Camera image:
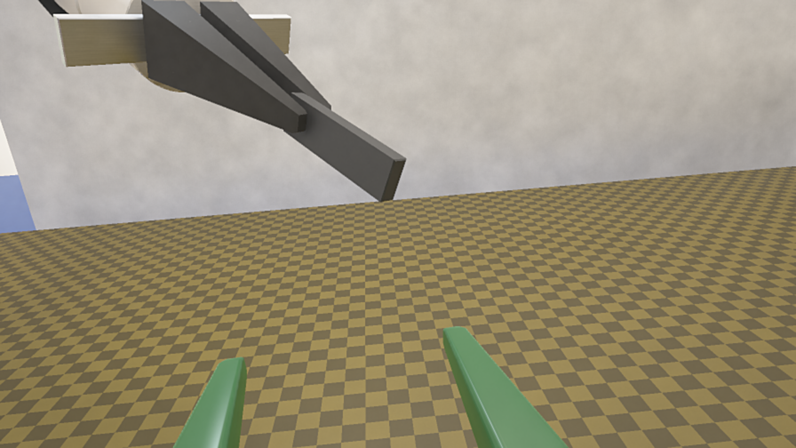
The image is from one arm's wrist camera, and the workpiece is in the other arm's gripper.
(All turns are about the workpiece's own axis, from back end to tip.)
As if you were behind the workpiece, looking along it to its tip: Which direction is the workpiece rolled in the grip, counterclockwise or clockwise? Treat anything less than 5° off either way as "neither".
counterclockwise

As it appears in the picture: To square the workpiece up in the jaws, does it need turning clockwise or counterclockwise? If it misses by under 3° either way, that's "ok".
counterclockwise

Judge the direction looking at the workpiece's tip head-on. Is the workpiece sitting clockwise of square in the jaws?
yes
